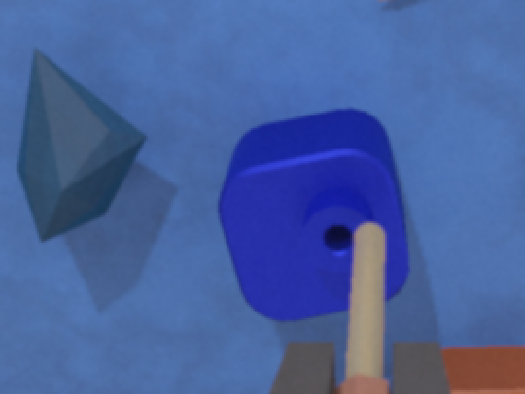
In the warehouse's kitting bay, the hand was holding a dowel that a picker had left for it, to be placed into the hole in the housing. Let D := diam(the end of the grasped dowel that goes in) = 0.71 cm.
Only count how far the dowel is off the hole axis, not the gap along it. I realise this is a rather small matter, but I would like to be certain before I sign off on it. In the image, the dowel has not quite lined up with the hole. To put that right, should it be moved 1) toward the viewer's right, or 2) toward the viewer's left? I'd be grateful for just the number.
2

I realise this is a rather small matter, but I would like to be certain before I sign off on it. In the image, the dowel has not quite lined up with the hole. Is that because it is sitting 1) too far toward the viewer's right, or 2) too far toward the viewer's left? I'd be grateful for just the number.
1

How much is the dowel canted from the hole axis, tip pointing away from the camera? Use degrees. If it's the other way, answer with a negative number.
-5

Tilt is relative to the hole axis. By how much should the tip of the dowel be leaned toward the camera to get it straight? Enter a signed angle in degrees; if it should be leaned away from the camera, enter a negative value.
-5°

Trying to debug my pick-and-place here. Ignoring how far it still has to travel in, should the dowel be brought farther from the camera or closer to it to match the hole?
Farther

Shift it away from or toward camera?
Away

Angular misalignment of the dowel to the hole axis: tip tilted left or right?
right

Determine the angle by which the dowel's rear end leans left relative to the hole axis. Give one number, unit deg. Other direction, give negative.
2
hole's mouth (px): [338, 239]
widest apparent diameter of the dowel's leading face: 30 px
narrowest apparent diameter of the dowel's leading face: 26 px
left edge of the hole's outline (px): [323, 239]
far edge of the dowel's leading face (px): [369, 248]
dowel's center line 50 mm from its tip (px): [365, 359]
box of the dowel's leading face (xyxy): [355, 222, 384, 248]
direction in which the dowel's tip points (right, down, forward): [-0.01, -0.50, 0.87]
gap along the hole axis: 9.9 mm
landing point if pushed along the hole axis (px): [369, 219]
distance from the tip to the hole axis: 9.6 mm
